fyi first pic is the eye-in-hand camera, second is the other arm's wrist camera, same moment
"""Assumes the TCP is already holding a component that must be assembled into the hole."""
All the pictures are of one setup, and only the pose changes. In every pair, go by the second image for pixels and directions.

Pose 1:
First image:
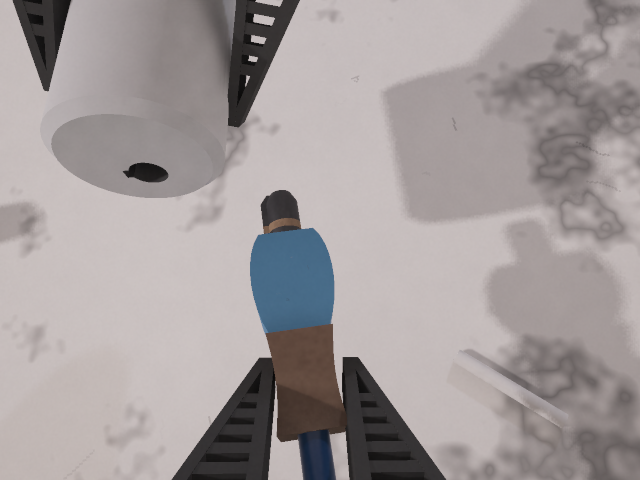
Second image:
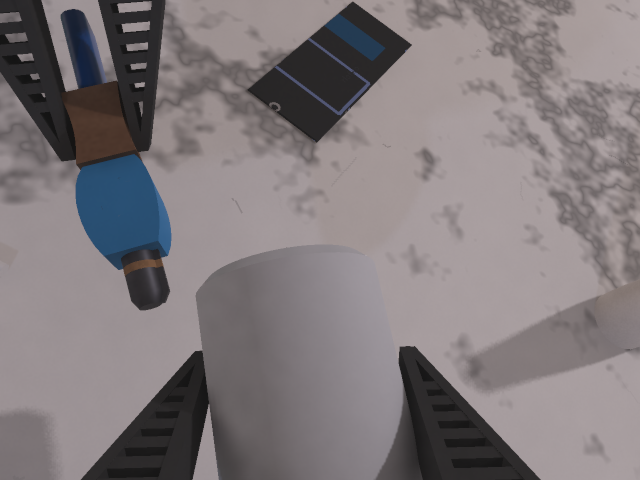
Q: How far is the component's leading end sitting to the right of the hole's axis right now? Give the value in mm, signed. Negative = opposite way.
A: -27
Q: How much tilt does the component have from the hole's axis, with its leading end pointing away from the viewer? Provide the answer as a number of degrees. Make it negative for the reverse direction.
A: +1
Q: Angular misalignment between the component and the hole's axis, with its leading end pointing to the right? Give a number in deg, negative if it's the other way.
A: +8

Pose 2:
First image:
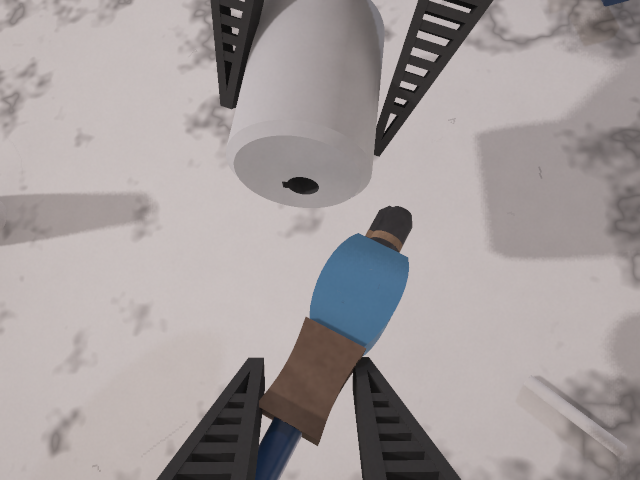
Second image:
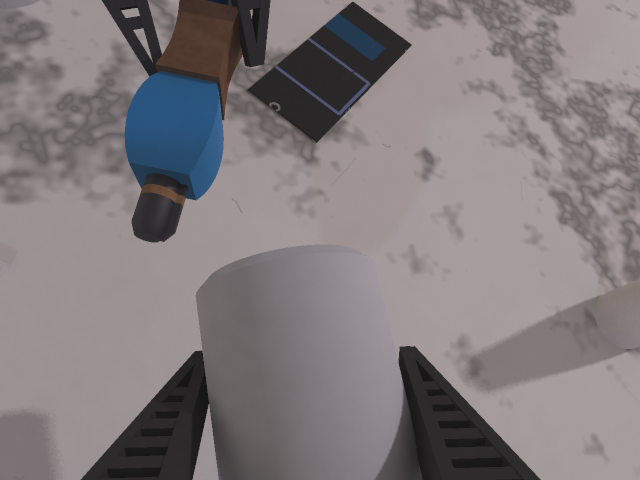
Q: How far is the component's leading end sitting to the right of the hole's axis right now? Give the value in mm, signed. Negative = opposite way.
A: -25
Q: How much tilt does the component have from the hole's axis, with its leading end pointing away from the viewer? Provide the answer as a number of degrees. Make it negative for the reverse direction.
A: 0
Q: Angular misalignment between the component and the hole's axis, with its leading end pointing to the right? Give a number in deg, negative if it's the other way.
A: -21

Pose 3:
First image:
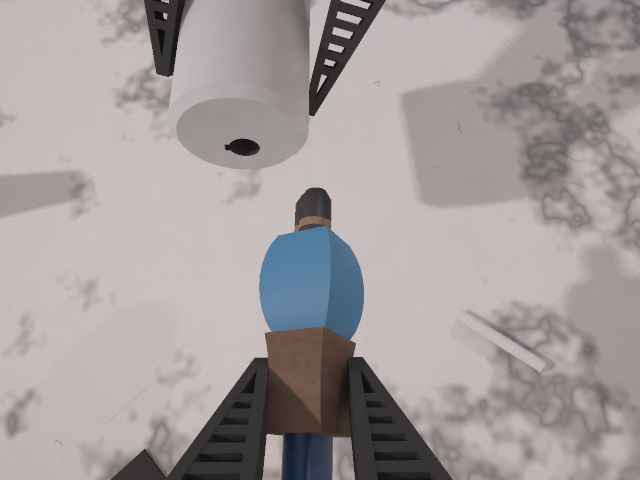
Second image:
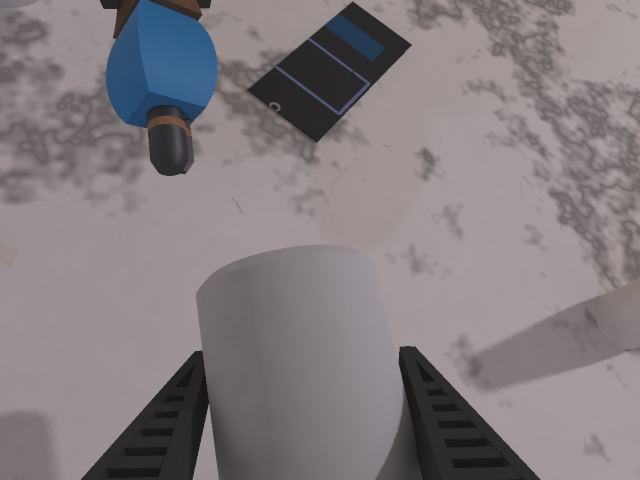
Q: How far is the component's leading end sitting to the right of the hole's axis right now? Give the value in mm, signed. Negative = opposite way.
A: -18
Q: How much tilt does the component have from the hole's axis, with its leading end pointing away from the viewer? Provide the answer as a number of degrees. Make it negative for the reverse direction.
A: 0
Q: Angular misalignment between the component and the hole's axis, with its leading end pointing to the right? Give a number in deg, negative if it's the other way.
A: -1
